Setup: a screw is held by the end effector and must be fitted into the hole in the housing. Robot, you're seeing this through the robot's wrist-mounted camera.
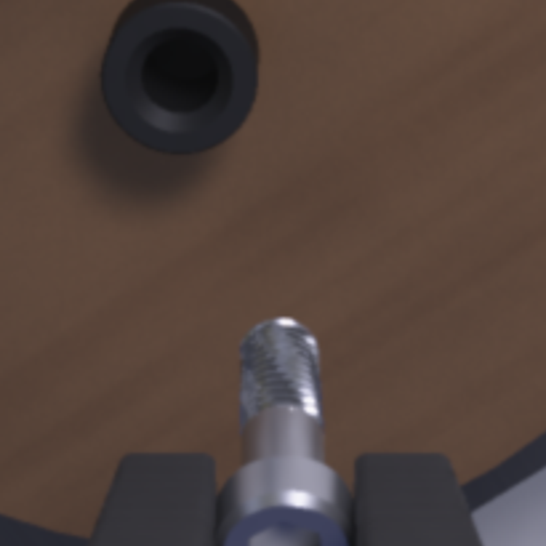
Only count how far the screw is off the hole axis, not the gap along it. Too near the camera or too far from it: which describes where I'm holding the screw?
Too far from it.

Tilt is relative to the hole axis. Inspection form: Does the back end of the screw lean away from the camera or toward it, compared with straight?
The back end leans 12° away from the camera.

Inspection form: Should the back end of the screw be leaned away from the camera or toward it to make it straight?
The back end should be leaned 12° toward the camera.

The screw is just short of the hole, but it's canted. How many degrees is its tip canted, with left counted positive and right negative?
+2°

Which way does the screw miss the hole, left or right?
right
